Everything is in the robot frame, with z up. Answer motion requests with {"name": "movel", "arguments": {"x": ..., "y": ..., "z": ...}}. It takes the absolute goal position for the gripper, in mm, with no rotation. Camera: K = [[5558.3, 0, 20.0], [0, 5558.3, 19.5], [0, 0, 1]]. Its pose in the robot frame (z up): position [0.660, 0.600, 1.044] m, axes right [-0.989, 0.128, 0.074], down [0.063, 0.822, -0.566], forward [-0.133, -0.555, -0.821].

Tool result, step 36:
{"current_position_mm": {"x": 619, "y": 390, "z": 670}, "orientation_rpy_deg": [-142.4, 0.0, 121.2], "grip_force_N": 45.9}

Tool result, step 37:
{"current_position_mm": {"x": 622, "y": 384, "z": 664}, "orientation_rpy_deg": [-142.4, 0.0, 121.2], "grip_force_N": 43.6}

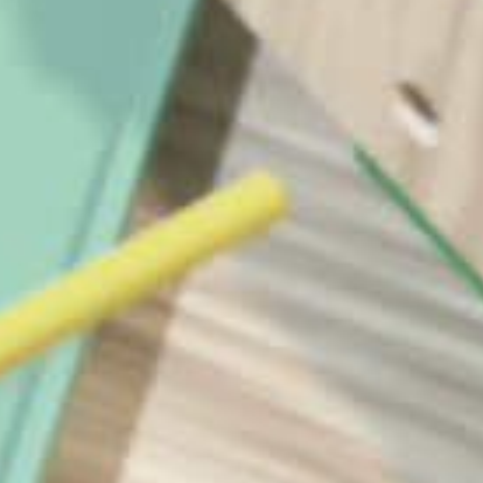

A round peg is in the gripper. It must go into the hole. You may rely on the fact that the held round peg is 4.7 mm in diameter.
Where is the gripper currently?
{"x": 622, "y": 384, "z": 664}

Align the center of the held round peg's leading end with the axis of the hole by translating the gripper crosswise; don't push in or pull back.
{"name": "movel", "arguments": {"x": 622, "y": 384, "z": 664}}
